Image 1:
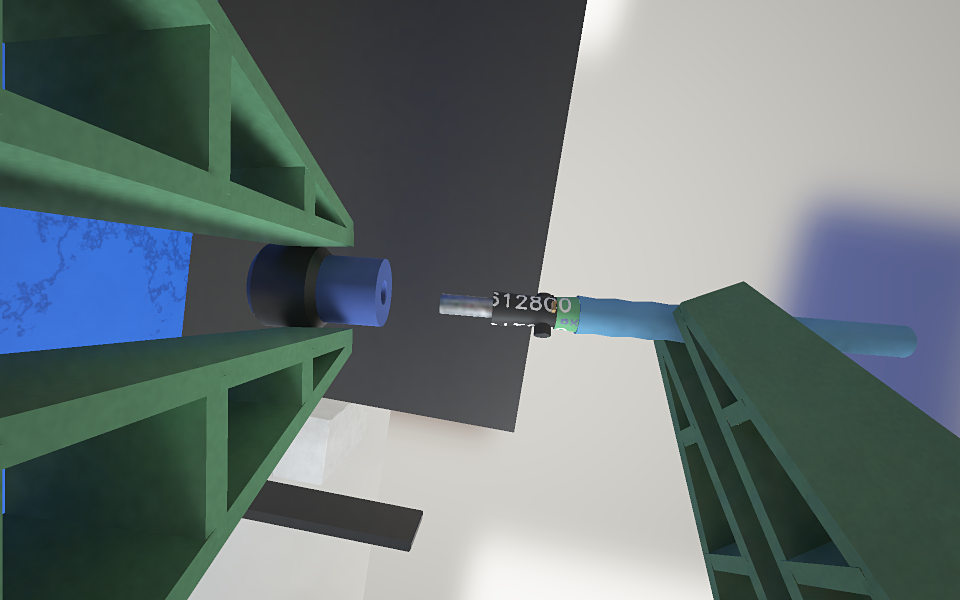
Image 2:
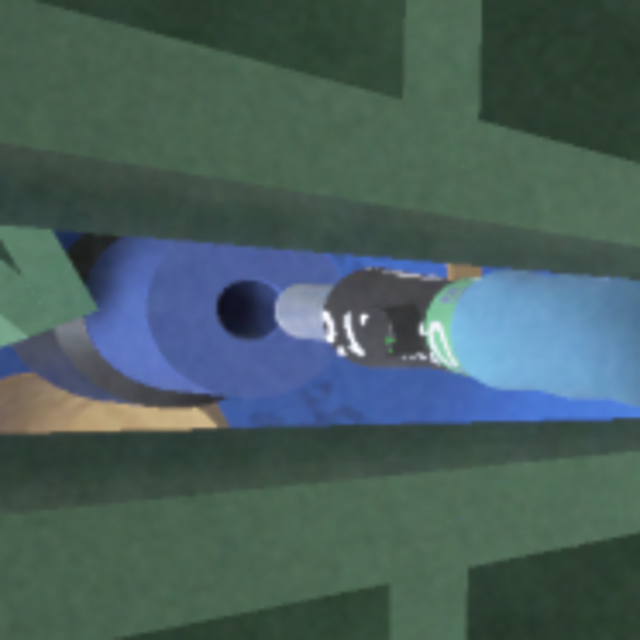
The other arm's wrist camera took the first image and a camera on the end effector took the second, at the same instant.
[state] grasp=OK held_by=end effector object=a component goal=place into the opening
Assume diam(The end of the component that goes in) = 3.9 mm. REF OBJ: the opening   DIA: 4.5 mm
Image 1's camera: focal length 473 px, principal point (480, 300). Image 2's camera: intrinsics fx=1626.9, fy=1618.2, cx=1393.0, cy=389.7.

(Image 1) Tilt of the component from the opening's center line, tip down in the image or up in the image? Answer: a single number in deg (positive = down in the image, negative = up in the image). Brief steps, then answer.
Tip at (440, 303)
50 mm back along its center line: (697, 324)
If it were straight, that would be at (700, 322)
The difference has a component of 2.4 px down in the image
At about 5.2 px/mm, that's 2.4 / 5.2 = 0.5 mm
Its rear end leans asin(0.5 / 50) = 1° that way, so its tip points up in the image
Answer: -1
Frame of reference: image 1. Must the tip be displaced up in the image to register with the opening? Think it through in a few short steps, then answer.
Tip at (440, 303), opening at (384, 292)
Gap along the axis ≈ 11.4 mm
Pushed straight in, it lands at (382, 299)
Its miss has a component of 6.5 px down in the image
Scale that way ≈ 5.1 px/mm
Offset = 6.5 / 5.1 = 1.3 mm
Answer: Yes
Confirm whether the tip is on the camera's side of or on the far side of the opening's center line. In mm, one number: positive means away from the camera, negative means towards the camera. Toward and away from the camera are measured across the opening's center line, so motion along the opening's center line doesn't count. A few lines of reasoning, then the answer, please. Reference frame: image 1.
Image 1: tip at (440, 303), opening at (384, 292)
Image 2: tip at (304, 310), opening at (252, 309)
Let g be the gap along the axis, d the offset away from image 1's camera, and s the offset downward in image 1
s ≈ 1.3 mm
In image 1 it looks 10.9 mm out along the axis: 0.97 g + 0.23 d = 10.9
In image 2 it looks -0.1 mm across the axis (down is positive): 0.9 d + 0.43 s = -0.1
Solving: g = 11.4 mm, d = -0.7 mm
Answer: -0.7
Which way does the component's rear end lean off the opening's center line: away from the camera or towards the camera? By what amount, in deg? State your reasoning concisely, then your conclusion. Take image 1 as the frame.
If it were straight, the component would be seen about 83° from end-on
It's seen about 85° from end-on
Its rear end leans 85 - 83 = 2° away from the camera, so its tip points towards the camera
Answer: Away, 2°
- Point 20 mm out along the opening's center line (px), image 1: (485, 300)
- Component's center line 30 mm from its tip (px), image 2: (546, 333)
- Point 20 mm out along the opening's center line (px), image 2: (389, 315)
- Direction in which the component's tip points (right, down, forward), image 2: [-0.84, -0.07, 0.53]
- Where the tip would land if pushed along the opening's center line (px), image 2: (229, 307)
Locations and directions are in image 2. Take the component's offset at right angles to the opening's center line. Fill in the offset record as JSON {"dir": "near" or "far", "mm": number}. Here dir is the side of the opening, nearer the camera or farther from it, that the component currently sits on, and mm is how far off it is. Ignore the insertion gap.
{"dir": "near", "mm": 1.5}
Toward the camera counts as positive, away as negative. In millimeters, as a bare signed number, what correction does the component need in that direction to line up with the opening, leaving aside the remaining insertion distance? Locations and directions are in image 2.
-1.5
